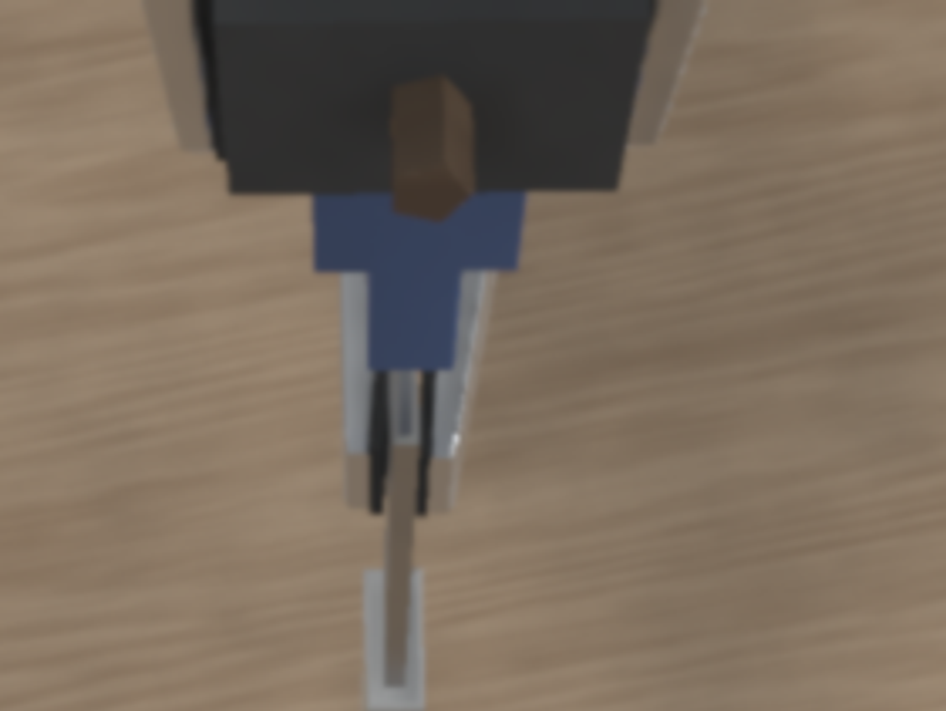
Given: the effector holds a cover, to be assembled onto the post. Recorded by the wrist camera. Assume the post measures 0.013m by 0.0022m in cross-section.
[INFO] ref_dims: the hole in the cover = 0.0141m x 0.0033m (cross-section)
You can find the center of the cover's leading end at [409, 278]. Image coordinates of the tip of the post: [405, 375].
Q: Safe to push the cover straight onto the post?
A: Yes. It's lined up and straight, so slide it straight on.
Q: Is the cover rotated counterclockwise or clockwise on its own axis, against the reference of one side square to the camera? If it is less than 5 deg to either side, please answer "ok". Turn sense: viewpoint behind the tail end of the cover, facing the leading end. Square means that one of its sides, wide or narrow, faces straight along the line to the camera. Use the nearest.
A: ok
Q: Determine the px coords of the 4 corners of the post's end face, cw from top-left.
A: [397, 317], [410, 317], [412, 435], [399, 435]
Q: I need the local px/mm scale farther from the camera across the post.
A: 10.0
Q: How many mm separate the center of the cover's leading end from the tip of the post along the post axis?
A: 13 mm
